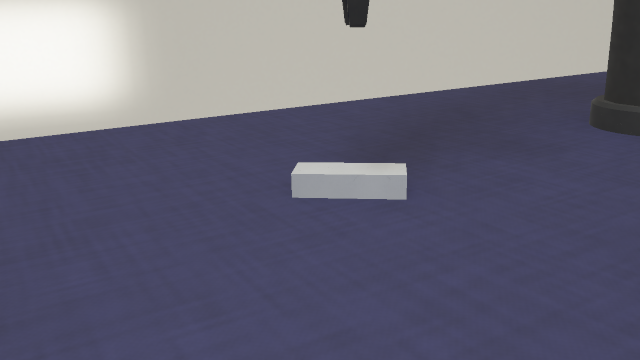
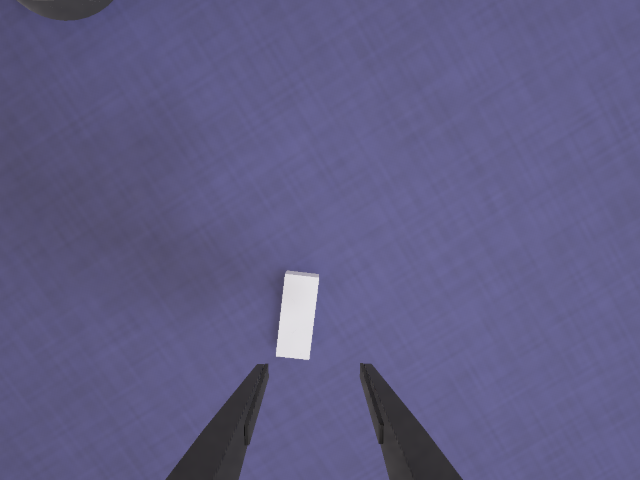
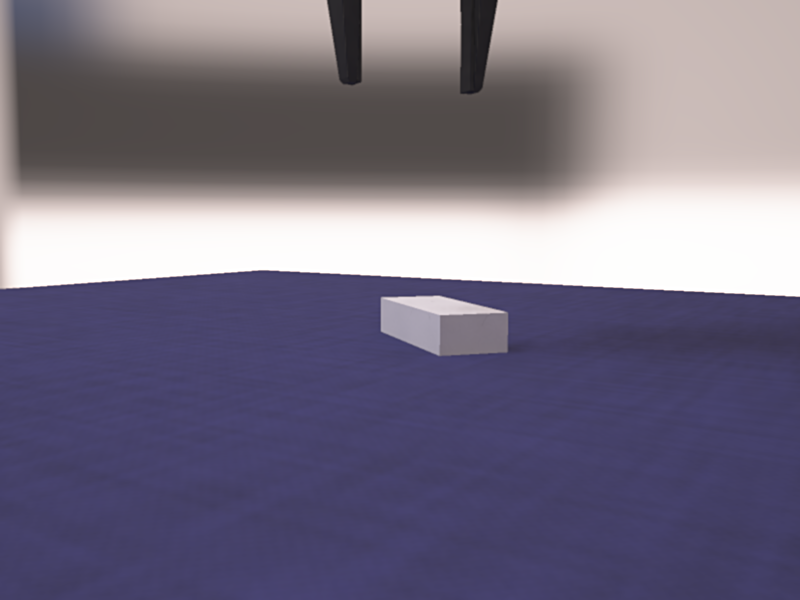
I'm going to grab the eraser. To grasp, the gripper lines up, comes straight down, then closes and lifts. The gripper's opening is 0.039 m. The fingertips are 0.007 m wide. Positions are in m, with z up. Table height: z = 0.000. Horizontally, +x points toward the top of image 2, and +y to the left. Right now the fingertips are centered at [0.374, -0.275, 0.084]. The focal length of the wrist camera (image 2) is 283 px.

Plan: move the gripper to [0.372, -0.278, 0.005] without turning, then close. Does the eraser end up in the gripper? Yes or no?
No

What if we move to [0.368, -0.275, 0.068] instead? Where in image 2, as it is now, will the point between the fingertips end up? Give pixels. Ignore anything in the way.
[314, 365]

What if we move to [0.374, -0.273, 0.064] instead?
[309, 348]

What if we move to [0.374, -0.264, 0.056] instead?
[294, 342]

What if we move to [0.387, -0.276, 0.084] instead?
[317, 341]

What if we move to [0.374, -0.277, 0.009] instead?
[316, 312]

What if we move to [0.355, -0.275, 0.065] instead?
[314, 387]

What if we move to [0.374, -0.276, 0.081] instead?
[317, 366]

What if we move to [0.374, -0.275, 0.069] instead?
[314, 353]
